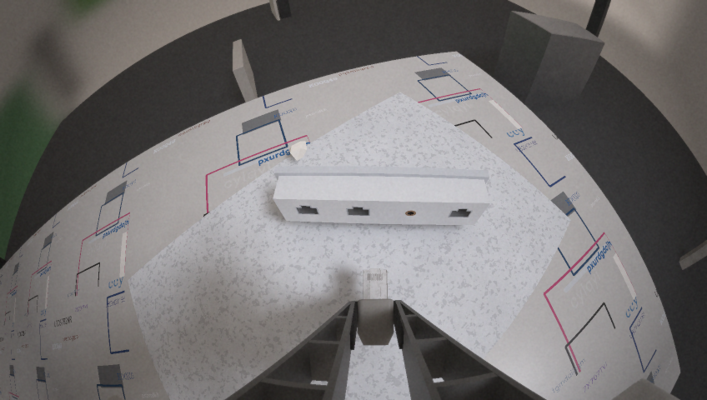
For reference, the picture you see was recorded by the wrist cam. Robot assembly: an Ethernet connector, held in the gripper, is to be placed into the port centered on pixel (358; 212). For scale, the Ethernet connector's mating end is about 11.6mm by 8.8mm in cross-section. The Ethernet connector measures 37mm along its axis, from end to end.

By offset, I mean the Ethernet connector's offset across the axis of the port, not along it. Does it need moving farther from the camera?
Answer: Yes.
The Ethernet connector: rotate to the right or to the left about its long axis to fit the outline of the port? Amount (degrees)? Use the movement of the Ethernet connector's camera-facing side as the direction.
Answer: 0 degrees
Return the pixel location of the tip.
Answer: (374, 271)
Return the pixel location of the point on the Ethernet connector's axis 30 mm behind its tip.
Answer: (375, 331)
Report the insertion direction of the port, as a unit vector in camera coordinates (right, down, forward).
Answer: [0.06, -0.85, 0.52]
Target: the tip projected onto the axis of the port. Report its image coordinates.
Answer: (354, 272)
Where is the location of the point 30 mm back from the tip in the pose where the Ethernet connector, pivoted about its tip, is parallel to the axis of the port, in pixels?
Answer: (372, 331)
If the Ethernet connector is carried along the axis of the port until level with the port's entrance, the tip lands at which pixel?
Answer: (376, 209)
